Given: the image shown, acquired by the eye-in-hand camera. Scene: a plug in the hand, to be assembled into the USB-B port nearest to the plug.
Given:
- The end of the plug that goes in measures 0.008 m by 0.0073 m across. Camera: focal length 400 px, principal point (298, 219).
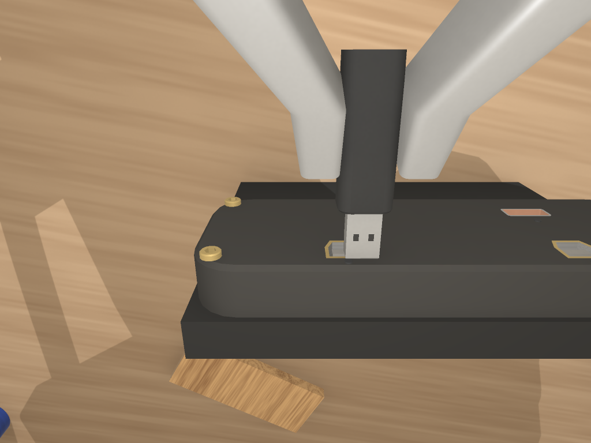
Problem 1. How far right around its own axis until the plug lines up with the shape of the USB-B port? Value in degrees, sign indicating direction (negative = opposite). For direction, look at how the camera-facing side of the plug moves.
0
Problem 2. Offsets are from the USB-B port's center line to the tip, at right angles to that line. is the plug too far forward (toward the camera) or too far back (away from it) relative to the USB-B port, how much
too far forward, 1.4 mm
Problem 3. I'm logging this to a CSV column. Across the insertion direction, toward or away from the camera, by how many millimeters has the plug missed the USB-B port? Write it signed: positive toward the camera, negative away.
1.4
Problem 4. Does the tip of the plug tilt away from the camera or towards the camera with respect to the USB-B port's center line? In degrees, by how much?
0 degrees
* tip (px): (359, 252)
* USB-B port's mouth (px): (345, 249)
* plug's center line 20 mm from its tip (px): (364, 173)
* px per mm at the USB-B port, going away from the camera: 1.8
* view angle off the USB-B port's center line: 63 degrees
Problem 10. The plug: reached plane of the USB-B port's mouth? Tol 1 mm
yes
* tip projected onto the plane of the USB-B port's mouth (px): (359, 252)
